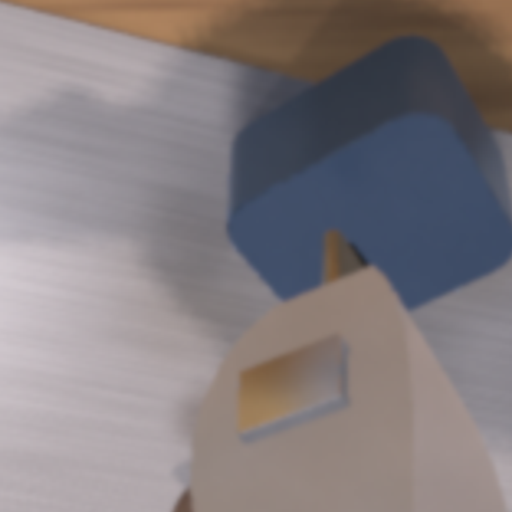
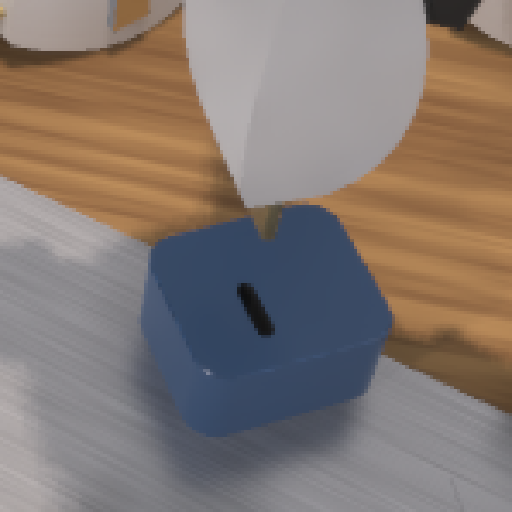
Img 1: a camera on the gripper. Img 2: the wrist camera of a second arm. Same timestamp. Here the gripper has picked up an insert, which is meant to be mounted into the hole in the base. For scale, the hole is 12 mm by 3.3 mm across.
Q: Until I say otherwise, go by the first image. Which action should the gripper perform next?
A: Twist the insert 5° counterclockwise, as seen from its tail end. Move the insert 1.9 mm right and 11.9 mm away from the camera. Then guide it straight in.

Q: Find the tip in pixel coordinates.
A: (346, 257)

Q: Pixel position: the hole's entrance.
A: (360, 269)

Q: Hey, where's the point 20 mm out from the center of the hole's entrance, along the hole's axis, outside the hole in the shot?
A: (365, 363)

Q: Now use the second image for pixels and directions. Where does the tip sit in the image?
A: (259, 216)

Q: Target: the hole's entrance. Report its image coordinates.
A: (255, 309)

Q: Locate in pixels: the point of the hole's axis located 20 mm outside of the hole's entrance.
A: (272, 239)

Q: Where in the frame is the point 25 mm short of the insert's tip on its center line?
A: (282, 120)

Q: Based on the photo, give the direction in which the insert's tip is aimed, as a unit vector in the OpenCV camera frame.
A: [-0.09, 0.64, 0.76]

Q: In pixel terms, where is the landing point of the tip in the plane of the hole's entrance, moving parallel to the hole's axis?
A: (250, 255)

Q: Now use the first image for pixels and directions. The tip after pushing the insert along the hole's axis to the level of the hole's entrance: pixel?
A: (344, 207)
